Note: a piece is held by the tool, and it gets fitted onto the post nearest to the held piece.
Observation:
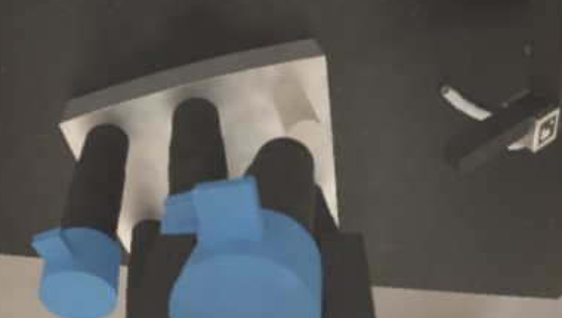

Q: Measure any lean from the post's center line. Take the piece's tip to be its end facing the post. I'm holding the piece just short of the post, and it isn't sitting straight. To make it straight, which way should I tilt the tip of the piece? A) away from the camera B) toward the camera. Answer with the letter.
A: B
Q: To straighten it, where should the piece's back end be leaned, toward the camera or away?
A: It should be leaned away from the camera.
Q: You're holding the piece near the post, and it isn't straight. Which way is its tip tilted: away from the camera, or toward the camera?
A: away
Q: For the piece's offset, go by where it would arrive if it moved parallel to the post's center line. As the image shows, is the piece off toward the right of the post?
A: No
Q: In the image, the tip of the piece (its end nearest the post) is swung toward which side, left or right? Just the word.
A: right
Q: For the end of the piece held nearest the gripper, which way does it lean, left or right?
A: left
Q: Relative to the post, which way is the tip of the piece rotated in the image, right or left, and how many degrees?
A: Right, 7.9 degrees
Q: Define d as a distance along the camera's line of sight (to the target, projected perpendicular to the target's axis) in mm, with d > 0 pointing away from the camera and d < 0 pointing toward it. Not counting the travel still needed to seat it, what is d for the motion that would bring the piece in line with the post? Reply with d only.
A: 4
